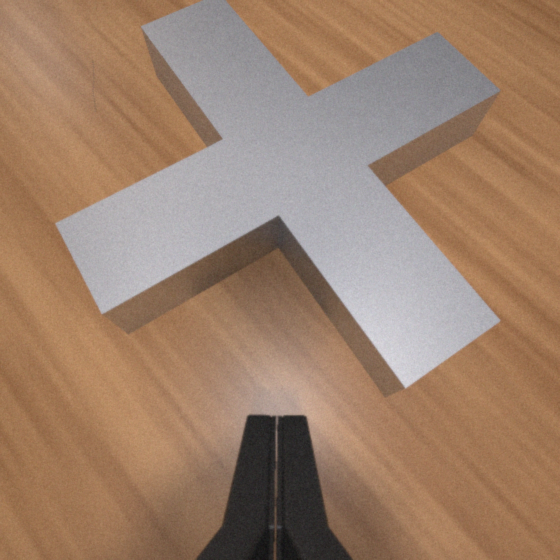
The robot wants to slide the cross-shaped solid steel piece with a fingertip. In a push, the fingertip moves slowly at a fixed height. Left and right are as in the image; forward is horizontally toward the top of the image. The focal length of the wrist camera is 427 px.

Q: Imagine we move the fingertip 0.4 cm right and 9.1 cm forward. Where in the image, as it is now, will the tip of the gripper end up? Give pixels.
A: [290, 131]

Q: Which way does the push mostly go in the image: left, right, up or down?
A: up

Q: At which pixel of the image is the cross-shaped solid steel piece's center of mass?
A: [293, 173]

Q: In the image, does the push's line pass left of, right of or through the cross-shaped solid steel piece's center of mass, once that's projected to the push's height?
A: Through it

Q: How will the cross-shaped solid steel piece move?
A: It slides along with almost no turn.
